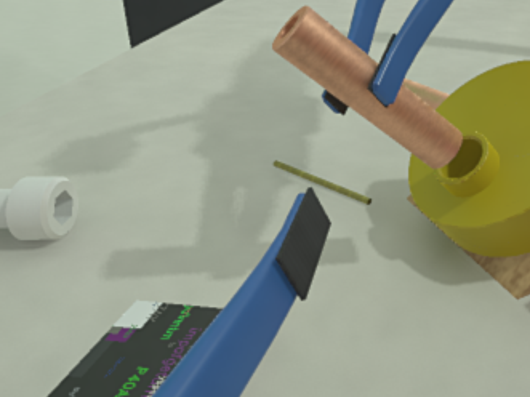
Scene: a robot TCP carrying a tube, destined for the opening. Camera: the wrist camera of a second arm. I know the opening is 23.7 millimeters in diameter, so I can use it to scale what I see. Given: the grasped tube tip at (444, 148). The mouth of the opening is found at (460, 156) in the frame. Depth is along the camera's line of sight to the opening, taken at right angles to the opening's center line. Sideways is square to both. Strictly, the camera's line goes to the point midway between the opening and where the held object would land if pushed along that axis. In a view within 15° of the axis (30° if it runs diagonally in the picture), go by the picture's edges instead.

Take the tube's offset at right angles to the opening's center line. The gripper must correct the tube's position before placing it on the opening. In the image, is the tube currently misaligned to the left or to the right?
To the left

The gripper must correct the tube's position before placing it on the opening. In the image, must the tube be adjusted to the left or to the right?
To the right

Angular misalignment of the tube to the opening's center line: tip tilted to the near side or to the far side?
Near side

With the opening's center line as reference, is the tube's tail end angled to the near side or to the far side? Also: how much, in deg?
8° to the far side
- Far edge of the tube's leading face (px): (437, 139)
